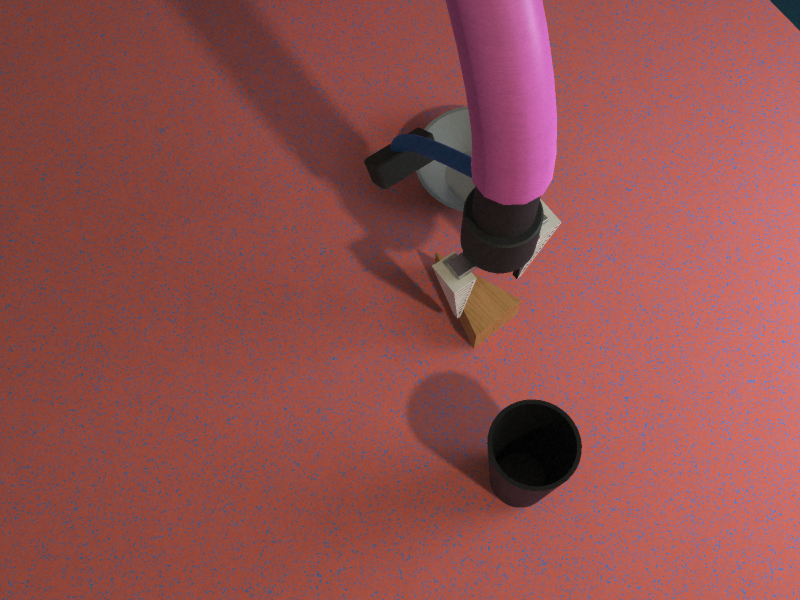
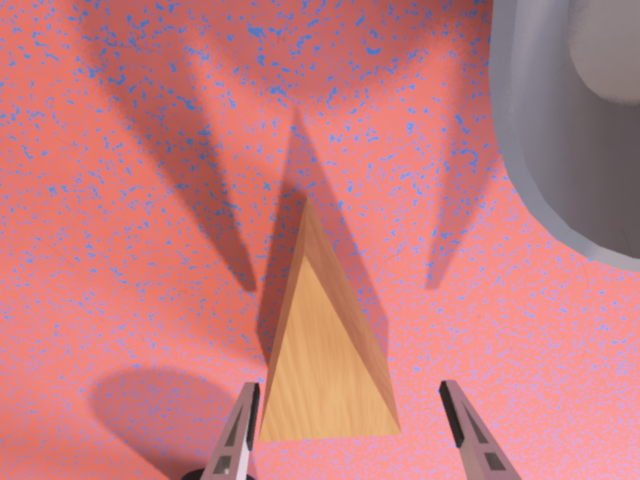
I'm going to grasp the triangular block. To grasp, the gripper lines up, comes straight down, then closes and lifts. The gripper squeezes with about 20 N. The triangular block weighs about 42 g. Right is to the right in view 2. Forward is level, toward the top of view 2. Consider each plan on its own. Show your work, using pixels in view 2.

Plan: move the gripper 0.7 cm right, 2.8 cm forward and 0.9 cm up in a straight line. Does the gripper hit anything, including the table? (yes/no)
Path of the gripper's tip: (349, 386) to (383, 353)
Height above the table: 2.7 cm to 3.6 cm
Nothing is in the way.
Answer: no

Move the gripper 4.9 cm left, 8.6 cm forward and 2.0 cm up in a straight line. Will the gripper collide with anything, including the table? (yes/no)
Path of the gripper's tip: (349, 386) to (70, 171)
Height above the table: 2.7 cm to 4.7 cm
Nothing is in the way.
Answer: no

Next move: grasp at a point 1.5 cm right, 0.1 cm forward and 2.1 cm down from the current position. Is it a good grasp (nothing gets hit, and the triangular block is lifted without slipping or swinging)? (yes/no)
Open fingertips: (306, 334) and (463, 332)
Their height above the table: 0.5 cm
Way in: a finger hits the triangular block at (300, 400).
Answer: no
